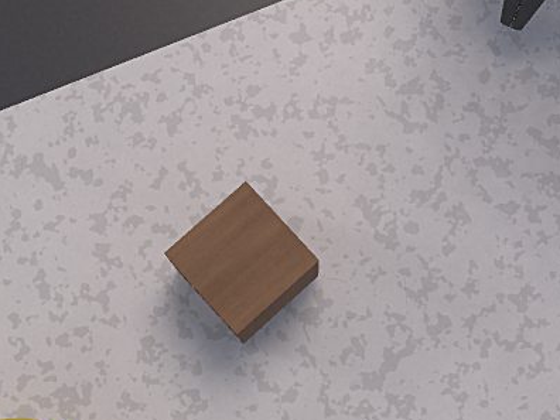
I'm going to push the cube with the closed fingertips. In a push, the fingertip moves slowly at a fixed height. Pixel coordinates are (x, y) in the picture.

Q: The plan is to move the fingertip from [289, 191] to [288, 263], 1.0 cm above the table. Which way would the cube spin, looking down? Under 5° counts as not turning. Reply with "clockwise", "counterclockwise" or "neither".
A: clockwise

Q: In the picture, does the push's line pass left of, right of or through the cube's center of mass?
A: Right of it

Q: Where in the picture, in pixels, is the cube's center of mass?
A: [244, 265]

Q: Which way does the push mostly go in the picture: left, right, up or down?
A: down
